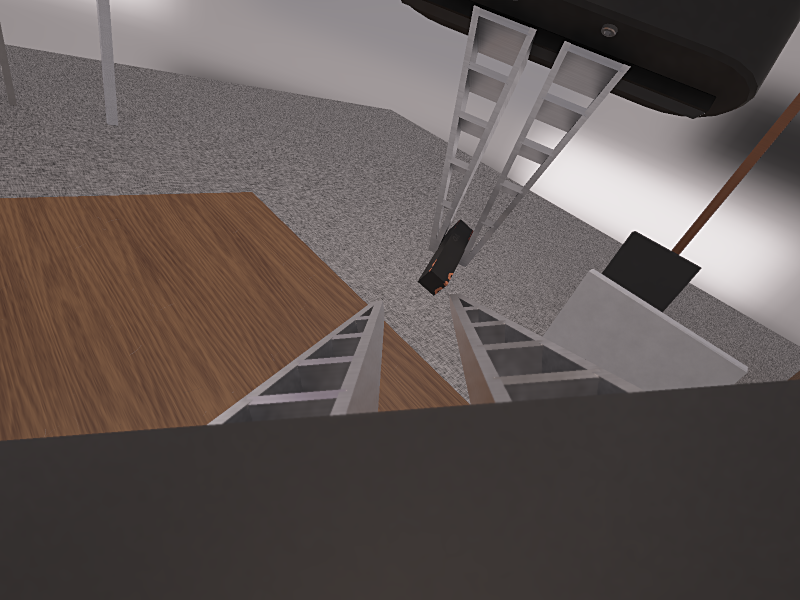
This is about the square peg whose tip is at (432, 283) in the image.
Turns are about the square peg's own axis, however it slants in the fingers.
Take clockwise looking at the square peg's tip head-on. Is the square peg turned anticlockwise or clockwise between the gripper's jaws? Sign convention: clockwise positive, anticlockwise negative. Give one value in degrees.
+21
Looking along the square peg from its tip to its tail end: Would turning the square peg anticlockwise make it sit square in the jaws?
Yes
